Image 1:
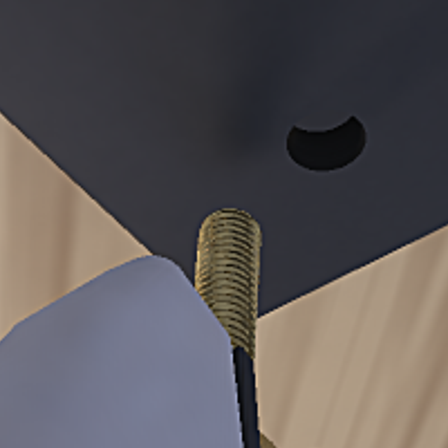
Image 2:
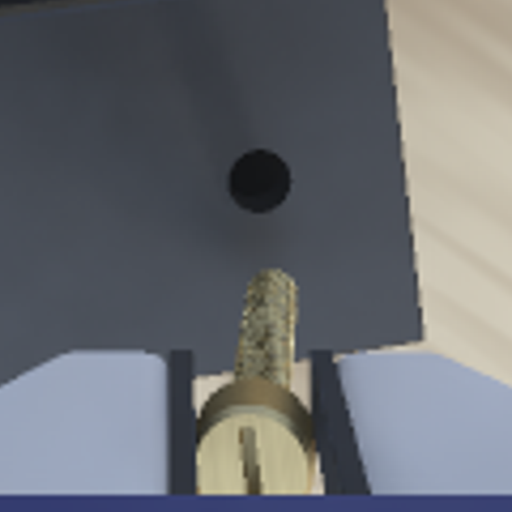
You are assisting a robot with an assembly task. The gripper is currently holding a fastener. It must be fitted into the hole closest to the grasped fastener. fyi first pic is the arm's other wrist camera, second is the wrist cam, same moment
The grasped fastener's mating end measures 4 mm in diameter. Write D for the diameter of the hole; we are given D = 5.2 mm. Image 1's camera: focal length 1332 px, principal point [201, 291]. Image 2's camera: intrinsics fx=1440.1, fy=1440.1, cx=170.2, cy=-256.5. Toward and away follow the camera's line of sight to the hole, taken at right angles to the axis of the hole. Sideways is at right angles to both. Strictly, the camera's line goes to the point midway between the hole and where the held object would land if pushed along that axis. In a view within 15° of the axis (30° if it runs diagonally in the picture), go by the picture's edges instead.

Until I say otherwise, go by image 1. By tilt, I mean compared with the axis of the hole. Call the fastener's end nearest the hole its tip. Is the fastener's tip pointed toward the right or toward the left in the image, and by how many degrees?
Toward the right, 5°
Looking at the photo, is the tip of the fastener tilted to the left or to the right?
To the right.
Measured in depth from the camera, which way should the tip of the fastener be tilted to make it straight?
Toward the camera
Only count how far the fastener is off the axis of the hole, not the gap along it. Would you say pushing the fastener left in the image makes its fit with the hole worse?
Yes
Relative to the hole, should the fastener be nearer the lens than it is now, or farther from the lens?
Nearer
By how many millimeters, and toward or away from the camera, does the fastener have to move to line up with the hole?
3.0 mm toward the camera.
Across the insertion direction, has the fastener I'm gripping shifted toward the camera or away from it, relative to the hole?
It has shifted away from the camera.
